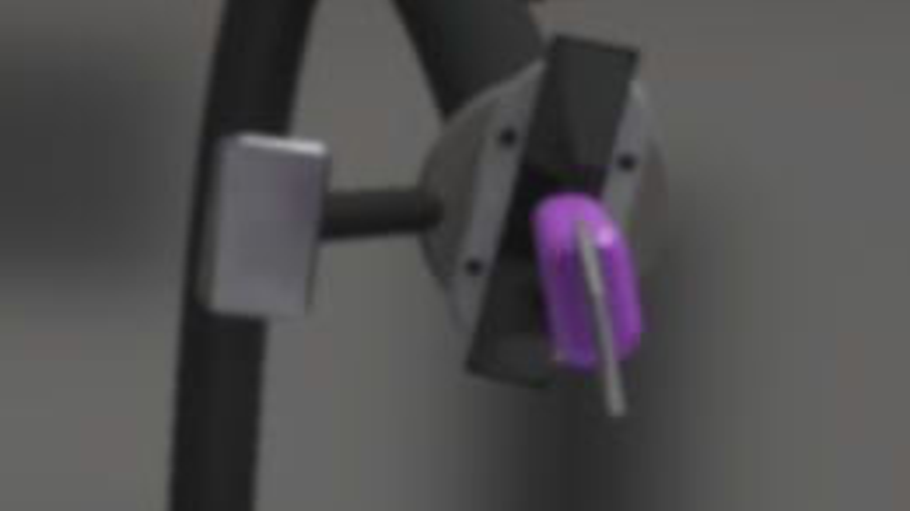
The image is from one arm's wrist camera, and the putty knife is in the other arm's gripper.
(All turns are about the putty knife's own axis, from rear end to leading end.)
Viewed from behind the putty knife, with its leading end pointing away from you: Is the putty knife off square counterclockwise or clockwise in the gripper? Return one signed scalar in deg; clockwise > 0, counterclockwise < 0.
26
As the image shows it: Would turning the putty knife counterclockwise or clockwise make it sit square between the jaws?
Clockwise
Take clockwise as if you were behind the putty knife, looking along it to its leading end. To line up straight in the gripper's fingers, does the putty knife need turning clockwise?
No
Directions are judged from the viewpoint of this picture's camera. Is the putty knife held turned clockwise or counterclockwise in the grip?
Counterclockwise
